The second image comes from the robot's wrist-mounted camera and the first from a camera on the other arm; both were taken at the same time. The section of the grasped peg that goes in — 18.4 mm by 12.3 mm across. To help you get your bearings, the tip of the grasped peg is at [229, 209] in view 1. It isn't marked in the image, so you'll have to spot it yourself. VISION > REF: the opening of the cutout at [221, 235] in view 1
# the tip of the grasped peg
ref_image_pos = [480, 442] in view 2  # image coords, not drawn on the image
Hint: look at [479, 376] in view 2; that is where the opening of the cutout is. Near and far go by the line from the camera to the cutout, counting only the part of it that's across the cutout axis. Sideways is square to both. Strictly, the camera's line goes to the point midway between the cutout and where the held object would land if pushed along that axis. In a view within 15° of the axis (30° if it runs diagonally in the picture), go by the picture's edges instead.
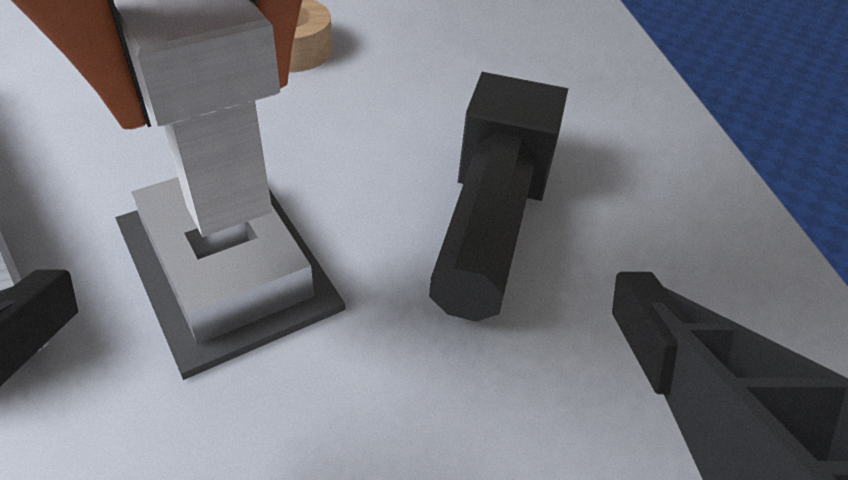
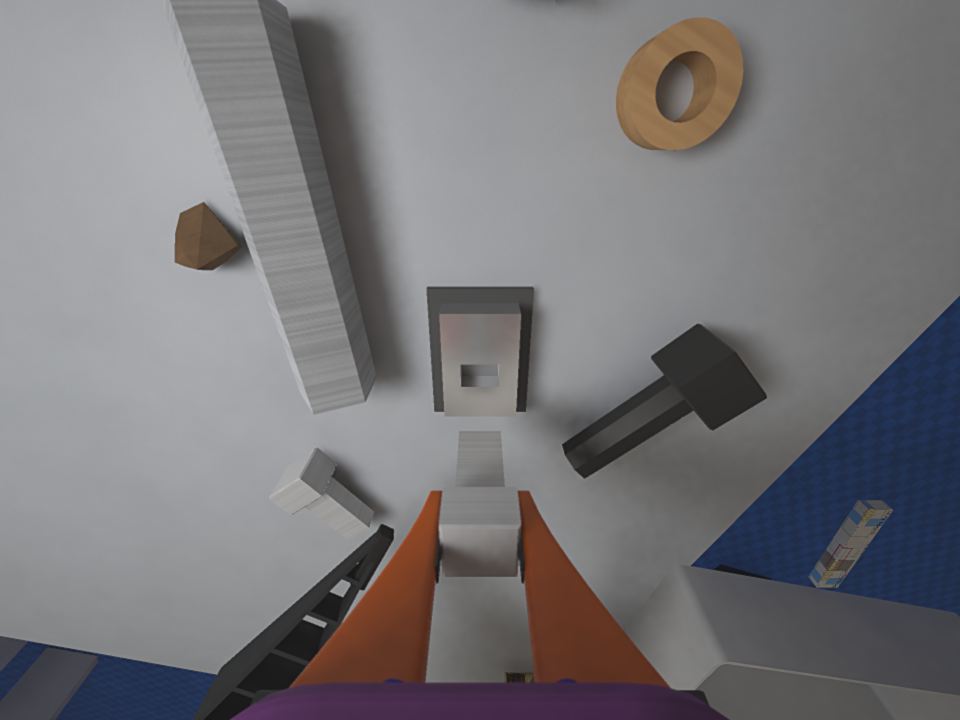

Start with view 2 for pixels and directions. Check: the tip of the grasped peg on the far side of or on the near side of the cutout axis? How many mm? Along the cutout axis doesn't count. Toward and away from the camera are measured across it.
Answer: 19 mm to the far side
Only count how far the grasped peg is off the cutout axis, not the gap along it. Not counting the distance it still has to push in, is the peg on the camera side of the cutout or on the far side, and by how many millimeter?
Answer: On the far side, 19 mm.
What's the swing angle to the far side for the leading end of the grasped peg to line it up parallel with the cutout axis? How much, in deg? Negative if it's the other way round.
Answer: 0
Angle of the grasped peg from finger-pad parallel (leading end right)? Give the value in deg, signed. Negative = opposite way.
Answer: 0
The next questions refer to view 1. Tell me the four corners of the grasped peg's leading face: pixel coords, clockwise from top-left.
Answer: [186, 207], [254, 184], [272, 212], [202, 237]
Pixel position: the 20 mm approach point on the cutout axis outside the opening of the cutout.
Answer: [209, 186]
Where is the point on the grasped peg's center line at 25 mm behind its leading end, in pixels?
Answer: [212, 131]
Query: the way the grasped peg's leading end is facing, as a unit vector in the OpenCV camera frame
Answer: [-0.05, 0.69, 0.72]
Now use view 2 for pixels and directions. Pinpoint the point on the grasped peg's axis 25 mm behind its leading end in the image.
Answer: [480, 483]
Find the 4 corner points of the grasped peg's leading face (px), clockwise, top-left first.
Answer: [459, 431], [500, 431], [500, 452], [459, 452]
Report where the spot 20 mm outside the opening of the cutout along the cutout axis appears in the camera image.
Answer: [479, 398]
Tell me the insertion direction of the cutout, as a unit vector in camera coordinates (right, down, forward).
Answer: [0.00, -0.47, 0.88]
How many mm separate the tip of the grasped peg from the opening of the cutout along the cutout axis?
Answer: 27 mm
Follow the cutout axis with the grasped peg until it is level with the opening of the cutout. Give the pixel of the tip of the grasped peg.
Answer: [480, 408]
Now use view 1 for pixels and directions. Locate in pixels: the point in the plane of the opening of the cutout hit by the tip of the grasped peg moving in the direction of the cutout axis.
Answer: [244, 276]
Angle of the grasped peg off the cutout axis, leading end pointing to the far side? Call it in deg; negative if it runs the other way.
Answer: 0
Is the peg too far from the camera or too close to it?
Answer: Too close to the camera, by 18 mm.
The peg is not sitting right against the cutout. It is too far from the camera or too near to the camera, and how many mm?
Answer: Too near to the camera, by 18 mm.
